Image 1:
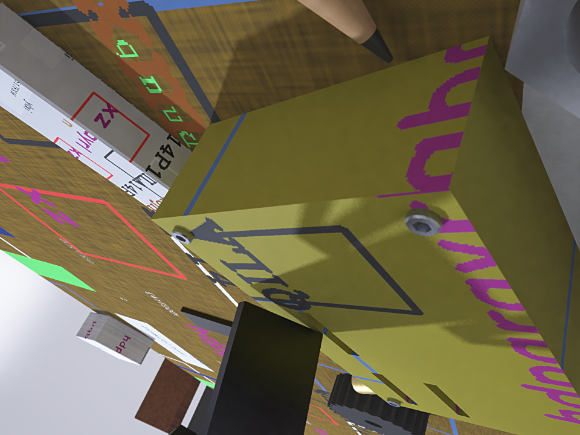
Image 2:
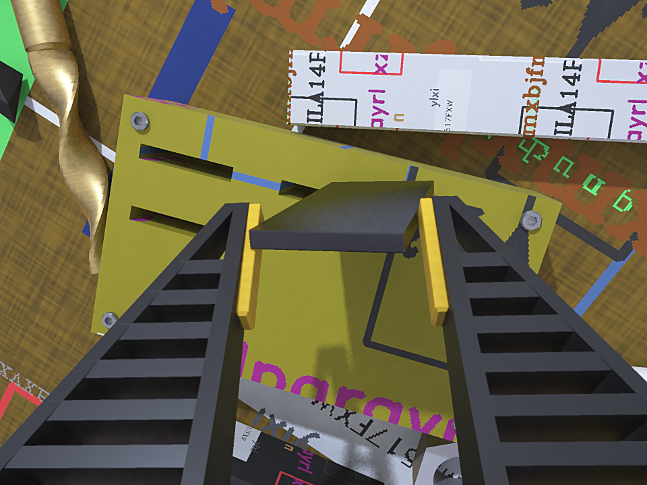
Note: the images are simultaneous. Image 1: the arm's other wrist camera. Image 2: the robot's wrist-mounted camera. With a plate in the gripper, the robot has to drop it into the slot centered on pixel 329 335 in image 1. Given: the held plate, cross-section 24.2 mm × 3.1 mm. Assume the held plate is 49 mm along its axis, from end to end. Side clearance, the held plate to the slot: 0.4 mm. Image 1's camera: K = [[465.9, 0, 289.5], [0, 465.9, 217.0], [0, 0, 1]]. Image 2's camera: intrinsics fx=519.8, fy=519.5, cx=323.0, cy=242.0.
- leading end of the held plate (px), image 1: (282, 318)
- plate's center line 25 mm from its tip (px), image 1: (257, 424)
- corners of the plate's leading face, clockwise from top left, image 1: (238, 302), (244, 300), (323, 333), (316, 334)
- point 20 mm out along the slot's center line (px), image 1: (302, 413)
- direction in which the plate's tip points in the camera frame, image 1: [0.22, -0.86, 0.46]
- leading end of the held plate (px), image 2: (381, 187)
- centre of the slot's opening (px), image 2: (328, 199)
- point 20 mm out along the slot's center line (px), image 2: (314, 211)
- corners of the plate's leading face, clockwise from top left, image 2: (332, 181), (434, 180), (434, 193), (332, 194)
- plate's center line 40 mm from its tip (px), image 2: (337, 228)
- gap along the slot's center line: 1.8 mm
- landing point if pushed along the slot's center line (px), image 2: (382, 186)
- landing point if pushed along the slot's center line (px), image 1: (285, 311)
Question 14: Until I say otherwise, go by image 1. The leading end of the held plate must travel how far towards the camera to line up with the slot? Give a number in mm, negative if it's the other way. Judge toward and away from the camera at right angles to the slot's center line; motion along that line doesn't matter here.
-4.4
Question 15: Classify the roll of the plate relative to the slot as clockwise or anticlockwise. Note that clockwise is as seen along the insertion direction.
anticlockwise
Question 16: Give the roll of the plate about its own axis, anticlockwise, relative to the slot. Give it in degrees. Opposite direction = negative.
16
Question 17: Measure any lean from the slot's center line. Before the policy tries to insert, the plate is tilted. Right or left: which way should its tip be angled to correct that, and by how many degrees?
Right, 9 degrees
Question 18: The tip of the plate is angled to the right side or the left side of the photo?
It is angled to the left side.
